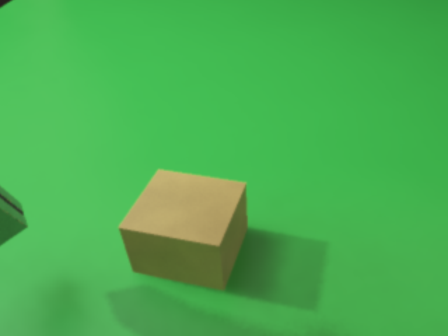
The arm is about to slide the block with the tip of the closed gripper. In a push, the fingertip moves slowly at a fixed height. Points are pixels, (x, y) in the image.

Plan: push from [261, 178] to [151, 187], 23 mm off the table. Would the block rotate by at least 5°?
Yes.
